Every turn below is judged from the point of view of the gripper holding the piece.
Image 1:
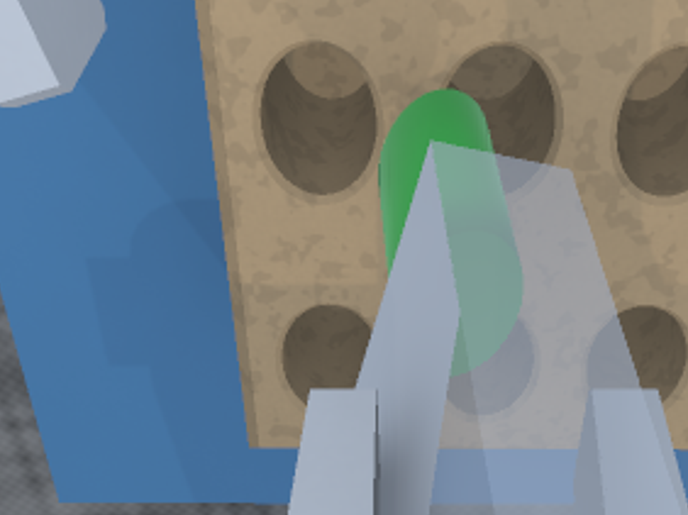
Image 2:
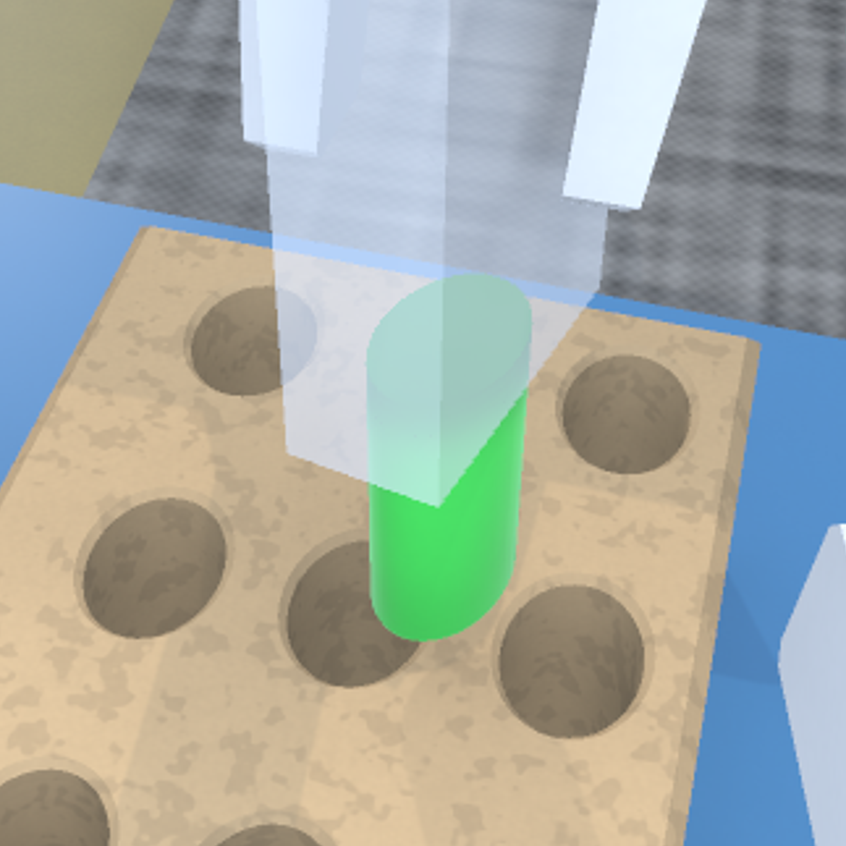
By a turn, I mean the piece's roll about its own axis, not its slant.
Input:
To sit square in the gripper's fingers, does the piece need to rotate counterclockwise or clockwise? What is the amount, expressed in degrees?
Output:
15° counterclockwise

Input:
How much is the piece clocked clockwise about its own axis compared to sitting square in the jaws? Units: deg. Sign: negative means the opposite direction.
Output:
15

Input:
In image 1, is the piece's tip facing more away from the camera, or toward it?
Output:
Away
